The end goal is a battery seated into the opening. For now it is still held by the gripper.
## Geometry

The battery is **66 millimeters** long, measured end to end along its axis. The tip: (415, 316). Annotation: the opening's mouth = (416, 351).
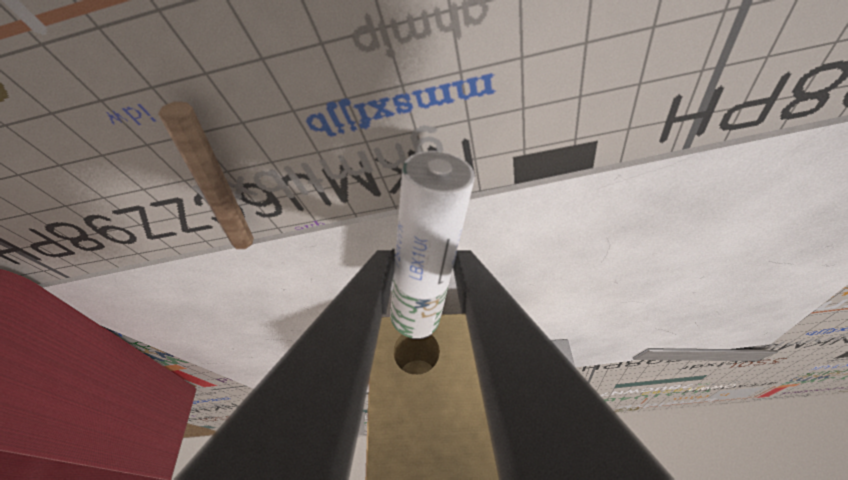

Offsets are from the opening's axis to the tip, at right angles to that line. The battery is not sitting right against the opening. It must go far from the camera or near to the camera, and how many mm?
Near to the camera, by 2.7 mm.
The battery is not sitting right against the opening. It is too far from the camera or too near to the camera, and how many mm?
Too far from the camera, by 2.7 mm.
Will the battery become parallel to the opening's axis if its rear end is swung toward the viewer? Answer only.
Yes
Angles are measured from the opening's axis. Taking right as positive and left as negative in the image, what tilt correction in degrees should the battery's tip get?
7°
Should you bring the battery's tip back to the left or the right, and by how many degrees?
The right, 7°
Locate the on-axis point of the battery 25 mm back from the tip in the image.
(422, 272)
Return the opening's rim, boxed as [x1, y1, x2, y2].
[393, 329, 439, 374]
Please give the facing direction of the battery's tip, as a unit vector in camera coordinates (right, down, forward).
[-0.11, 0.71, 0.70]
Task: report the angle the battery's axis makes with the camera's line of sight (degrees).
34 degrees
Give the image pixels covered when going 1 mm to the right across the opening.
2.4
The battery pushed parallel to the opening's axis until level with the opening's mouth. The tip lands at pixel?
(416, 345)
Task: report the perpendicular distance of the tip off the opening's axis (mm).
2.7 mm
